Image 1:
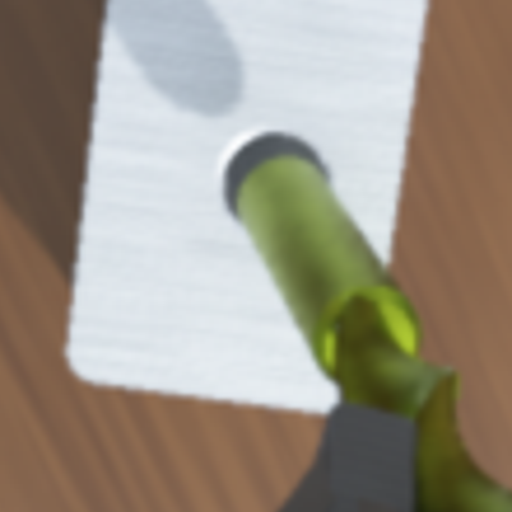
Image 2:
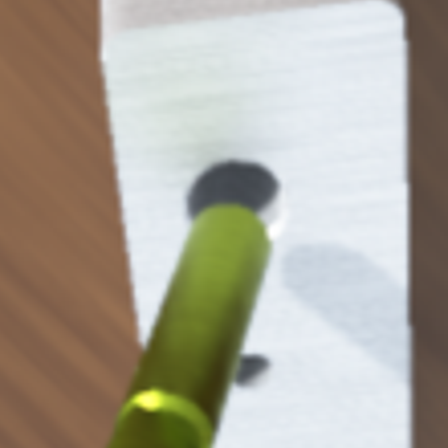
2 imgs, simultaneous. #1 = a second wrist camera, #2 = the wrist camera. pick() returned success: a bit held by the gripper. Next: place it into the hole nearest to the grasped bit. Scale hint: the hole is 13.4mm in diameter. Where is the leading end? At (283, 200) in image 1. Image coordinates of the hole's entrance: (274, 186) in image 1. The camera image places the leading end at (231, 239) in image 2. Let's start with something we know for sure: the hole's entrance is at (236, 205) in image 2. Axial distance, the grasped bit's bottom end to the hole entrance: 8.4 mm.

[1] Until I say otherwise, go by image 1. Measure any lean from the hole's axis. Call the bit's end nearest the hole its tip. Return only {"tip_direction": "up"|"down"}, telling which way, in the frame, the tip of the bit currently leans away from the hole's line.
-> {"tip_direction": "up"}

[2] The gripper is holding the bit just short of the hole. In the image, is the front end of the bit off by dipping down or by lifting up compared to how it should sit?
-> up

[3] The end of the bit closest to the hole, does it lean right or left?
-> It leans left.

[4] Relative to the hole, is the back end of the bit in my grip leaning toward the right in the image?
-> Yes
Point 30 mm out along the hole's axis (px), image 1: (270, 227)
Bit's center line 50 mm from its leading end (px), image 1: (373, 350)
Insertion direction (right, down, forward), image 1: [-0.08, -0.23, 0.97]
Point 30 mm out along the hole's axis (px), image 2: (251, 338)
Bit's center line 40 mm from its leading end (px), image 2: (175, 402)
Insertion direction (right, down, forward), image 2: [0.00, -0.68, 0.73]
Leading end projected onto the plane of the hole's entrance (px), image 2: (227, 204)
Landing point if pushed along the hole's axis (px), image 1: (284, 189)

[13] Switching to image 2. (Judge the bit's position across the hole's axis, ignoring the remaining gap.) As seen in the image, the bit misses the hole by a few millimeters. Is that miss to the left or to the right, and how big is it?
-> To the left, 1 mm

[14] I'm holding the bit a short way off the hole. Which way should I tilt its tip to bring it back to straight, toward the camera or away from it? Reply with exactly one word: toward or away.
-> toward

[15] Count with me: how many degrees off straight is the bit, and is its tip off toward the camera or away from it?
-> 7 degrees, away from the camera.
